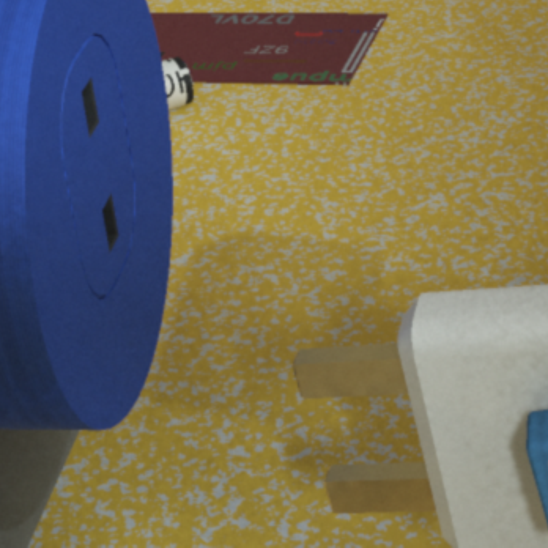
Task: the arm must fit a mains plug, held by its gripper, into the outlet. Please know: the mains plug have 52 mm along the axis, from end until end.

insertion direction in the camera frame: [-0.98, 0.03, 0.19]
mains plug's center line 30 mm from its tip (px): (507, 424)
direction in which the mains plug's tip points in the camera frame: [-0.95, 0.10, 0.31]
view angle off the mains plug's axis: 73°
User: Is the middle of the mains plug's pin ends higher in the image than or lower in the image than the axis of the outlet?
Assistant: lower
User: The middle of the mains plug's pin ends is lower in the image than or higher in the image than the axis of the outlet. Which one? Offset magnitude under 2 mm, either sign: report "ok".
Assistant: lower
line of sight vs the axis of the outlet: 73°
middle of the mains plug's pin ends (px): (314, 432)
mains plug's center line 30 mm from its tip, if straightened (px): (510, 434)
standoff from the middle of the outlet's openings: 38.3 mm
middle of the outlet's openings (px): (100, 166)
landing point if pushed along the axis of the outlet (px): (75, 430)
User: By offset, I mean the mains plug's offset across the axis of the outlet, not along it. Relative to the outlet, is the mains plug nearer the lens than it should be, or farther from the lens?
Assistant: Nearer
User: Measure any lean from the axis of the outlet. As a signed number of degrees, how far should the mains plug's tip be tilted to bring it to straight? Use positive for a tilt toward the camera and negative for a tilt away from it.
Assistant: +7°
